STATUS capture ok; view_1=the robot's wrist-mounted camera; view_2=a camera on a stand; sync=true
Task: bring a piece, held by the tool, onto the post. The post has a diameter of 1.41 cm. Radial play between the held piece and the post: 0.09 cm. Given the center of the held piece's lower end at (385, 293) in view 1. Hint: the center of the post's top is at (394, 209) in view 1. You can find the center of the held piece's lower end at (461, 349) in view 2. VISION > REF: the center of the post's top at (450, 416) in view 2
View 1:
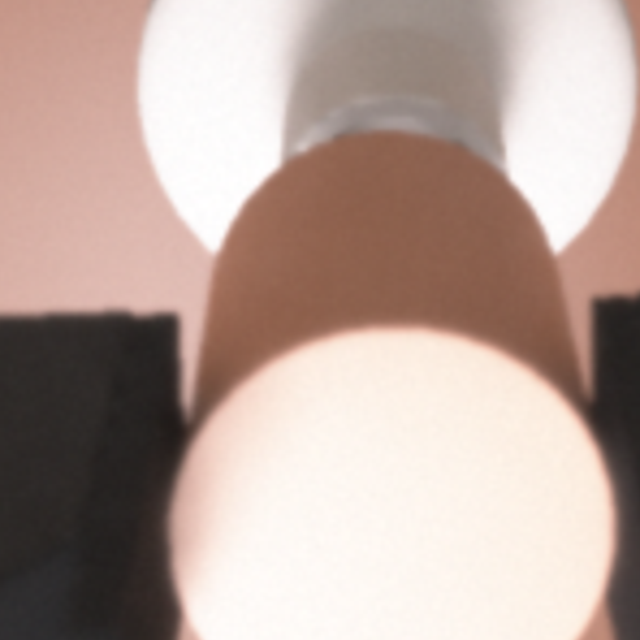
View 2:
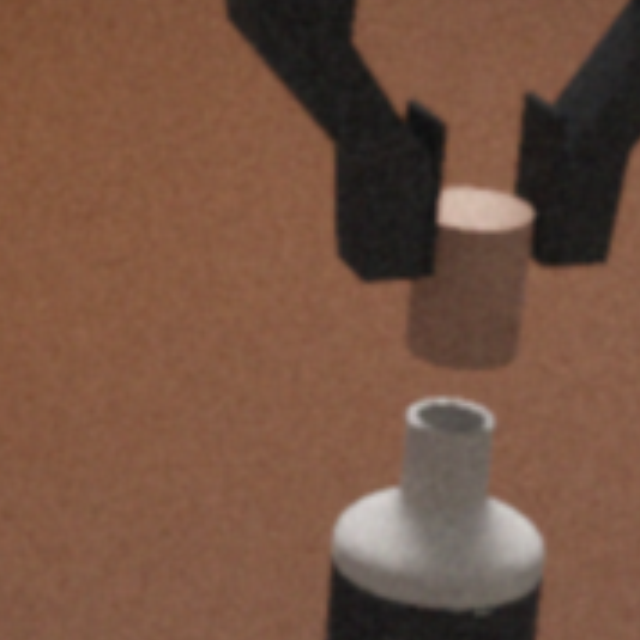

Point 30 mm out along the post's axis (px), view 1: (405, 465)
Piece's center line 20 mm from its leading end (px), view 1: (391, 485)
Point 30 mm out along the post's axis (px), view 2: (467, 244)
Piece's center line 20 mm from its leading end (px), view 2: (472, 233)
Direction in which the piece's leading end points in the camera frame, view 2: [-0.05, 0.93, 0.36]
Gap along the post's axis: 11.9 mm
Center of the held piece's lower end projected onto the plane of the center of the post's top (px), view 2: (454, 416)
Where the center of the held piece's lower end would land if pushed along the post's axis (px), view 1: (383, 208)
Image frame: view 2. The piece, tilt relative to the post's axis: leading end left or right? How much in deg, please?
0.0°
